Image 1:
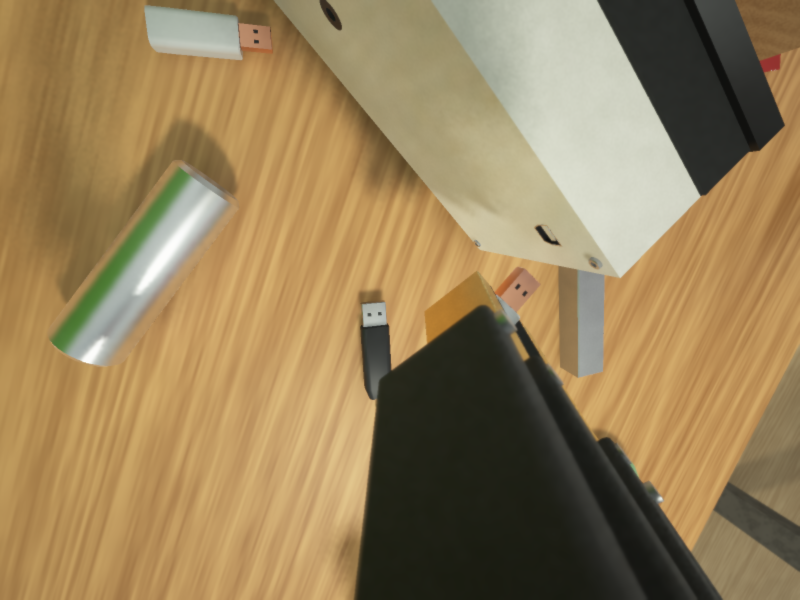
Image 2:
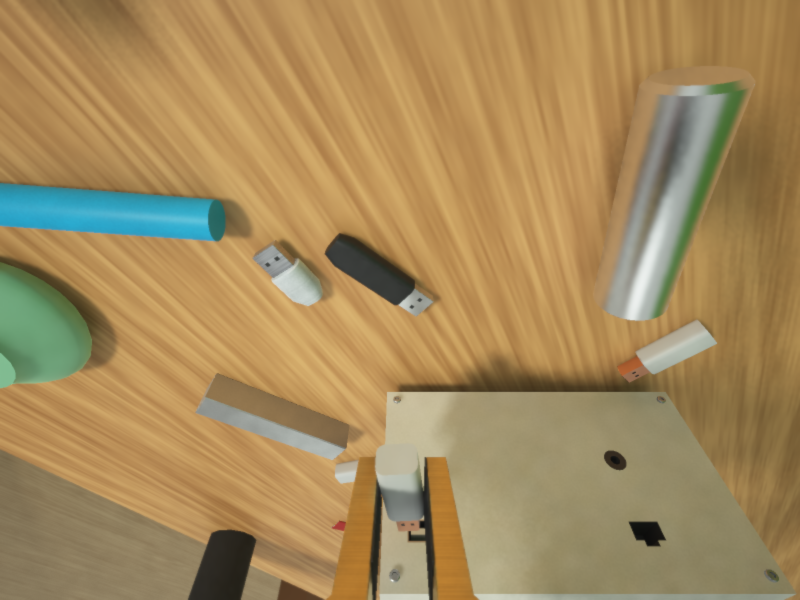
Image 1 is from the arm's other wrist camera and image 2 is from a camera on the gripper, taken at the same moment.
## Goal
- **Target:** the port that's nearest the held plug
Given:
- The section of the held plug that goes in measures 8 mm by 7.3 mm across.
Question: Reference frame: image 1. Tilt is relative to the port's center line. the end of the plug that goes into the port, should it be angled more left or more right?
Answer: right
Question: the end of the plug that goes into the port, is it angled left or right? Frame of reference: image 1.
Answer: left
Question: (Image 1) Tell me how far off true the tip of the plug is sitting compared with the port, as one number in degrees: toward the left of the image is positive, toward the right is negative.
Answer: 4.1°
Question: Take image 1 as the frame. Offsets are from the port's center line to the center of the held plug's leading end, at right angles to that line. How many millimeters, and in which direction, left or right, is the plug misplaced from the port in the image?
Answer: 4.4 mm, right
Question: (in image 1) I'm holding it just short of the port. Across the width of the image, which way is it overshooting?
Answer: To the right.
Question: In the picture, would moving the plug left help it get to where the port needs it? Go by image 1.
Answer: Yes
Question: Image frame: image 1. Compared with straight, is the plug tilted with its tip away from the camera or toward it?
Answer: It's tilted with its tip toward the camera.
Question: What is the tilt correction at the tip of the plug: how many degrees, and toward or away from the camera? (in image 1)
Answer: 4.5° away from the camera
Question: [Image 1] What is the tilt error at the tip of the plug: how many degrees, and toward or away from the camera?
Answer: 4.5° toward the camera
